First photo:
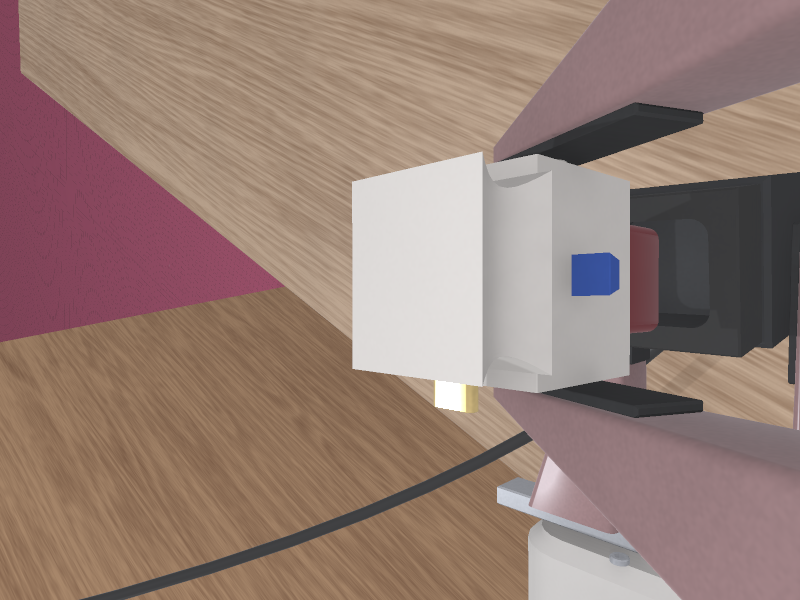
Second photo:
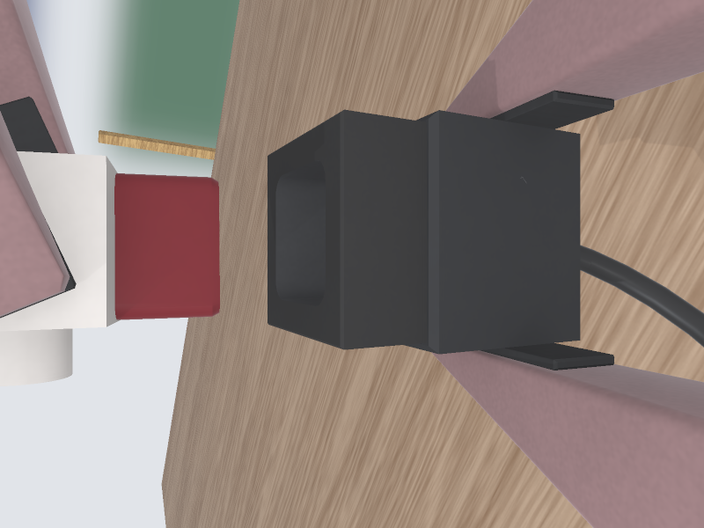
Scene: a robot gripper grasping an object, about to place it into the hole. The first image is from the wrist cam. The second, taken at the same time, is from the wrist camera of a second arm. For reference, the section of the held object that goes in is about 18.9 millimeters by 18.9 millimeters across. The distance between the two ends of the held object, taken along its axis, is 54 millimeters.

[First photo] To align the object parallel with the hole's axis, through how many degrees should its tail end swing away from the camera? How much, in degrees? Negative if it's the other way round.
3
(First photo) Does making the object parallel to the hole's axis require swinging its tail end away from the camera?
Yes
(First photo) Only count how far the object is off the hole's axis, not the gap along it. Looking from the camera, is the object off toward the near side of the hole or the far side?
Far side
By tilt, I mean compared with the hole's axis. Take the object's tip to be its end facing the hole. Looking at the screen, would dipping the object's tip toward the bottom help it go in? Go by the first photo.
No
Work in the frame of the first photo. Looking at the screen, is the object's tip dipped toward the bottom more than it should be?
Yes
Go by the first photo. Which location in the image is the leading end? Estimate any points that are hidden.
(611, 281)
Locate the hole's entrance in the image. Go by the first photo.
(652, 274)
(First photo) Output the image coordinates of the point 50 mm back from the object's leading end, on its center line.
(431, 273)
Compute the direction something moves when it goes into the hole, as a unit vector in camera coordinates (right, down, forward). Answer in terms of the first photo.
[0.72, -0.17, 0.67]
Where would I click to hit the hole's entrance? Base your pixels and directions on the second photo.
(297, 235)
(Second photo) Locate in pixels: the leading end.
(216, 250)
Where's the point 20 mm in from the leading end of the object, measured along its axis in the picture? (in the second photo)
(66, 249)
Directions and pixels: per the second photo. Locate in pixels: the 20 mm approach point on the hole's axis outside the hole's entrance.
(165, 232)
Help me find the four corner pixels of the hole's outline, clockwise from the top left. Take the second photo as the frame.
(275, 178), (325, 155), (325, 307), (275, 298)
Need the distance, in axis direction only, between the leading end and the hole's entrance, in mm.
13 mm
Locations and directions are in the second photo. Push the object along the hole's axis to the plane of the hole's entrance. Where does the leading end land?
(296, 251)
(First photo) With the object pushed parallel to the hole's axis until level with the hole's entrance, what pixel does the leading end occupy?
(640, 271)
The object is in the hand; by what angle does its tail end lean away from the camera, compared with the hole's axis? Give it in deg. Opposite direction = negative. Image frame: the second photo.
10
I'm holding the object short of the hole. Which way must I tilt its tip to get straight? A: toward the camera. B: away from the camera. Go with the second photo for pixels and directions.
B
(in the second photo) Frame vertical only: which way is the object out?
Toward the bottom
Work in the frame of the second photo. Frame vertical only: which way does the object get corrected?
Toward the top
